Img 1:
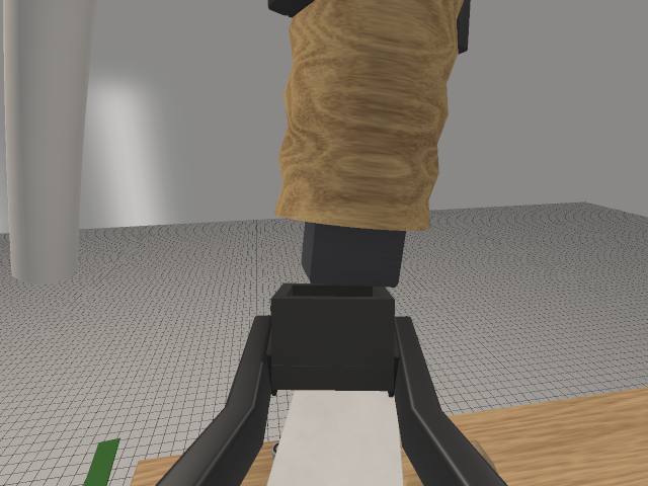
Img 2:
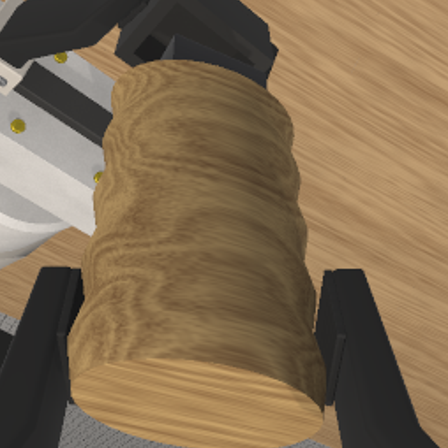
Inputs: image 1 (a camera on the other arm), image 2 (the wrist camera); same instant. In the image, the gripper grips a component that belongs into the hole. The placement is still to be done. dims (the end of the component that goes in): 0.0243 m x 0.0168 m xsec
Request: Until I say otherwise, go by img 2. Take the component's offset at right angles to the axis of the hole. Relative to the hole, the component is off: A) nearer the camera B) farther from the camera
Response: B
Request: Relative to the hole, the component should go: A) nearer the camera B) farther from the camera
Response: A
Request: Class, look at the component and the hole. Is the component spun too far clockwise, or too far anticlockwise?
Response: anticlockwise
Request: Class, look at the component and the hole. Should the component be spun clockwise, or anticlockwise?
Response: clockwise
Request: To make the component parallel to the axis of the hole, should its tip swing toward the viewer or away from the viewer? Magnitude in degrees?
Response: 9 deg away
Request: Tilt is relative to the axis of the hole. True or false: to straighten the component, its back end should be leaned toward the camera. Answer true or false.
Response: true
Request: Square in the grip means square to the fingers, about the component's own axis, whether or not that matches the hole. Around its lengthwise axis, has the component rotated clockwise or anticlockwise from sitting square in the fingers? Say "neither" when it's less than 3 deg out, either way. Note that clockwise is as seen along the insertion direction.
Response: clockwise
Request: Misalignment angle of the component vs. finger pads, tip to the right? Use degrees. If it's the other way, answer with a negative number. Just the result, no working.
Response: 0
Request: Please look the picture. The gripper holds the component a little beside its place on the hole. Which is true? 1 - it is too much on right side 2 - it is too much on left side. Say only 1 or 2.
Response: 1
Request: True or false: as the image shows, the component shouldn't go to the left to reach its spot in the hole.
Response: False
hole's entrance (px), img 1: [332, 290]
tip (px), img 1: [346, 277]
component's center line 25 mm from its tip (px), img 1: [357, 189]
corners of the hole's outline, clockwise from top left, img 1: [292, 285], [372, 285], [379, 296], [285, 296]
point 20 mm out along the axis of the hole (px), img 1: [332, 220]
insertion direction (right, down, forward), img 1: [0.00, 1.00, 0.06]
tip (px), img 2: [205, 76]
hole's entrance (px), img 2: [194, 58]
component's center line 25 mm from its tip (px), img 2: [204, 146]
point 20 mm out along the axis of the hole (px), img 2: [192, 98]
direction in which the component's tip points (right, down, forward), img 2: [-0.01, -0.69, 0.72]
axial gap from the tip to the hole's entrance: 3.9 mm
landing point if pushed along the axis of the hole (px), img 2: [205, 69]
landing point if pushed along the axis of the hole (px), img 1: [346, 290]
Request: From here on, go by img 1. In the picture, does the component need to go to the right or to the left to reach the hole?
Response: It needs to go to the left.
